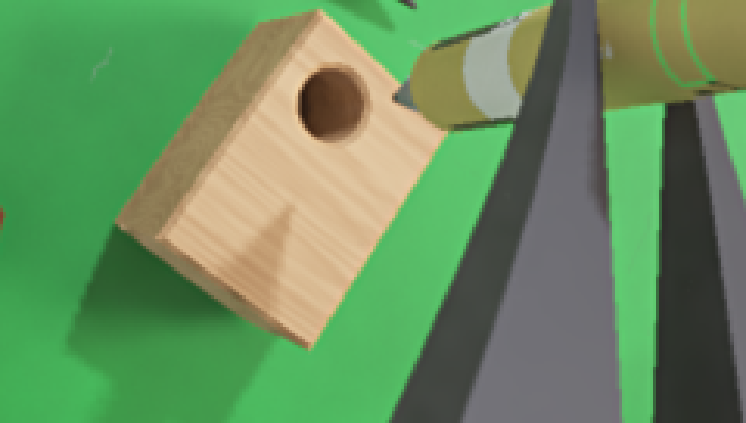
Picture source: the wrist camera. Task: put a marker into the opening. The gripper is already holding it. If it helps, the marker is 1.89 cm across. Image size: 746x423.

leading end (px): (394,98)
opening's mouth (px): (332,105)
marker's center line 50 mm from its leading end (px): (500,74)
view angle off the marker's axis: 24°
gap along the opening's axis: 33.6 mm
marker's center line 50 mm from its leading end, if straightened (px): (525,93)
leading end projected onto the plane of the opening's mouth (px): (331,100)

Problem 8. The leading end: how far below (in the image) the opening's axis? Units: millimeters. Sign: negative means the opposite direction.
-1.2

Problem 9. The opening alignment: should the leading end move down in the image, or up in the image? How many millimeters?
down, 1.2 mm

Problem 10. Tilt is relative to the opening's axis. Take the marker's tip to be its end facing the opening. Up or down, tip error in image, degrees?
Down 4°

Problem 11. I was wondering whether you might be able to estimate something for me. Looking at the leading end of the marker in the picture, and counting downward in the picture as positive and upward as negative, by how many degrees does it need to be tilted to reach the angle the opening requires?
-4°

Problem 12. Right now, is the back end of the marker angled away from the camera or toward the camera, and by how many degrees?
Toward the camera, 6 degrees
